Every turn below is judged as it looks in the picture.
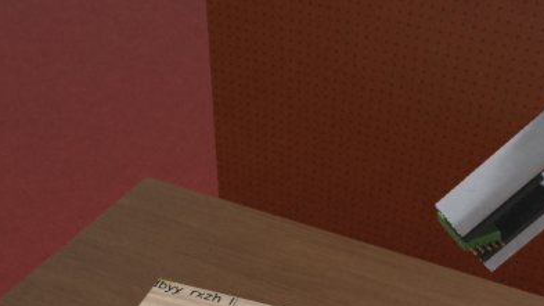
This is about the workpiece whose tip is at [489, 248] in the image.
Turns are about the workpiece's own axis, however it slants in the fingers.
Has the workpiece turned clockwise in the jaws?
Yes
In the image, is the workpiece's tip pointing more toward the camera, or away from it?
Toward
